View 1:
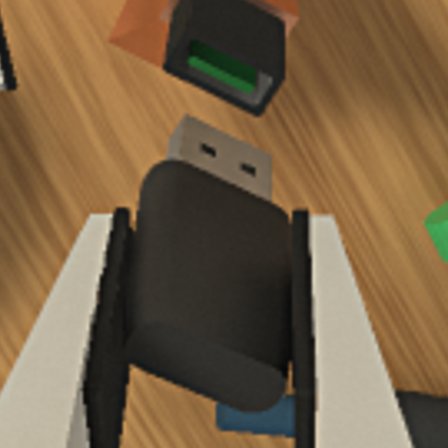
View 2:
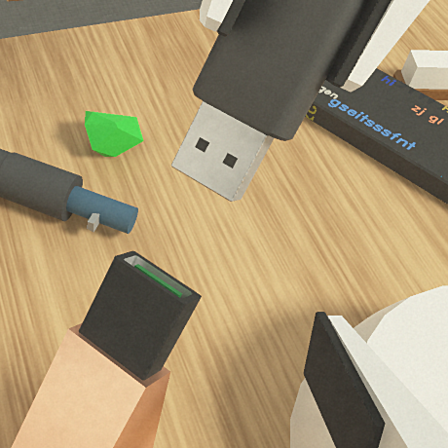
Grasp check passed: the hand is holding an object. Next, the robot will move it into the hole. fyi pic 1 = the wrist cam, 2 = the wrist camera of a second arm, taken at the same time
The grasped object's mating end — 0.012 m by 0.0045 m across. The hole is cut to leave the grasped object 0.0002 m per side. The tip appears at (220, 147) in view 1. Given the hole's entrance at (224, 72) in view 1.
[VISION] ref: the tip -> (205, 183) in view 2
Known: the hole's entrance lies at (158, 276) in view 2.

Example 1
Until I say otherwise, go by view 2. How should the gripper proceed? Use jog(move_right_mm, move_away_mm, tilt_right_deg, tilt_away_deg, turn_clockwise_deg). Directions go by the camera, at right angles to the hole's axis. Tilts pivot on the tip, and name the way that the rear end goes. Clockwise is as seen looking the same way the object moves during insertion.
jog(0.2, 0.0, 0, 0, 0)
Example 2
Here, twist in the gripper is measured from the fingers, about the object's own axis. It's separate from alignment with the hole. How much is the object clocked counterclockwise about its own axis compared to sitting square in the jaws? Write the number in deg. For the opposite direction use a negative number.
-30
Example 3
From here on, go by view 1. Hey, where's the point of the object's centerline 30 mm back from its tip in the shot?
(210, 308)
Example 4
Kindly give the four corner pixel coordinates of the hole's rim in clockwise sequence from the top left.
(191, 37), (274, 79), (256, 107), (174, 66)
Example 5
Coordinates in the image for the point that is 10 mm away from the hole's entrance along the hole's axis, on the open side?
(221, 111)
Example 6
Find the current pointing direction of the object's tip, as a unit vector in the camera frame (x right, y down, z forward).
[0.00, -0.48, 0.87]
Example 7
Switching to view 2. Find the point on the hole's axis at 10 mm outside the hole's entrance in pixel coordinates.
(183, 227)
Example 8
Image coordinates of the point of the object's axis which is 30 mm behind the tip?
(296, 6)
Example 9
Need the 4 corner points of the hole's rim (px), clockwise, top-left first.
(122, 259), (136, 255), (193, 293), (181, 299)
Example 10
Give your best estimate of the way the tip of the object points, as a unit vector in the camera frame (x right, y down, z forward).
[-0.38, 0.85, 0.37]
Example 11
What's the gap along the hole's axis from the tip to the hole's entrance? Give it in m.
0.018 m
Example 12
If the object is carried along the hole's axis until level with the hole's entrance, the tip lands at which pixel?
(157, 275)
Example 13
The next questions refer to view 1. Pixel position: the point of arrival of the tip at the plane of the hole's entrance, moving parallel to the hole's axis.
(225, 73)
